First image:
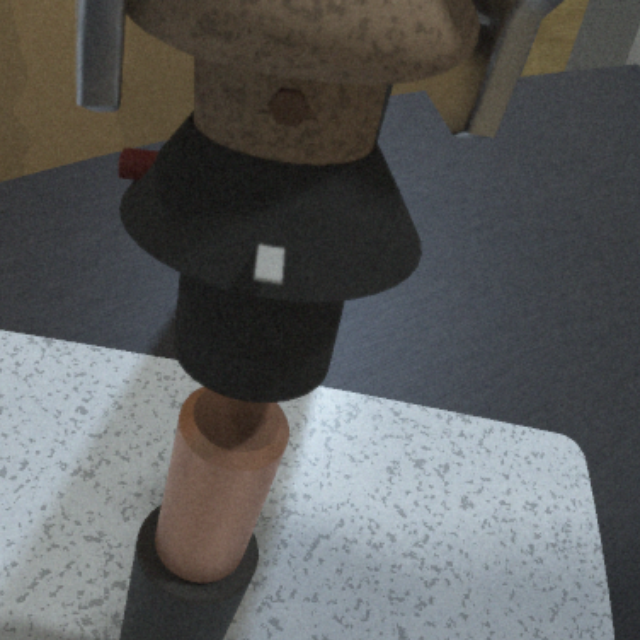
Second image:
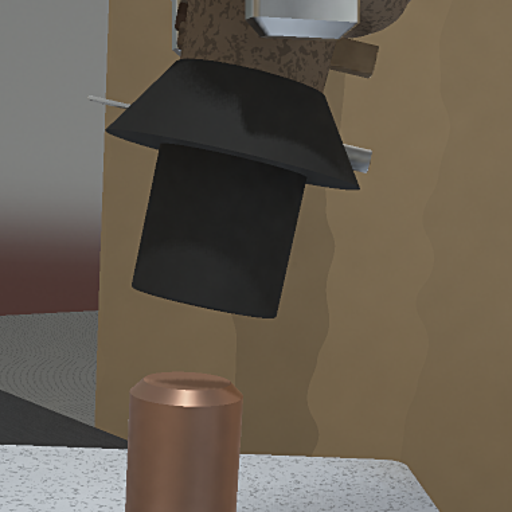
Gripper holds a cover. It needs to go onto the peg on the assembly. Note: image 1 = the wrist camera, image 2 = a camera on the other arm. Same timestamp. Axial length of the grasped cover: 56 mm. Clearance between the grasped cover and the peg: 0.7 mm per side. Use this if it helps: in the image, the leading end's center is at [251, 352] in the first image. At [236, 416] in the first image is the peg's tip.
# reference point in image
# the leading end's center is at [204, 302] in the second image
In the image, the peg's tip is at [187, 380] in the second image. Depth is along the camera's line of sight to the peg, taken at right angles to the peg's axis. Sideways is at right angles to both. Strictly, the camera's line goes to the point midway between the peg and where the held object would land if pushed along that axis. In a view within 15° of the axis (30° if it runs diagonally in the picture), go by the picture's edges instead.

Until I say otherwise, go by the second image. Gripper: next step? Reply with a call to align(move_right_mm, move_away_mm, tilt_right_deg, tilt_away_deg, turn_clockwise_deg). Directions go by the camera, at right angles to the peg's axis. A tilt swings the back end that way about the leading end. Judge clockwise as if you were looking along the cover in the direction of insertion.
align(-1.9, -0.2, -9, -3, 0)
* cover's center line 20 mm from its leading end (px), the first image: [270, 228]
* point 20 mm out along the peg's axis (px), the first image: [262, 323]
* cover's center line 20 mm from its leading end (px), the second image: [231, 173]
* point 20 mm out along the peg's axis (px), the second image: [194, 251]
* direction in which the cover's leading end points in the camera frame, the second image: [-0.22, 0.97, 0.11]
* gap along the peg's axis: 12 mm
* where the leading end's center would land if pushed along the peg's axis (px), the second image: [200, 381]
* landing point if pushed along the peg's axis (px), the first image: [237, 406]
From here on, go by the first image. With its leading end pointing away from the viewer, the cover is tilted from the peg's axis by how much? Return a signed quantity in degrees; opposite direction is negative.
-8
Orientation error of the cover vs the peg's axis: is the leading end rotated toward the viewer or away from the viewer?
toward
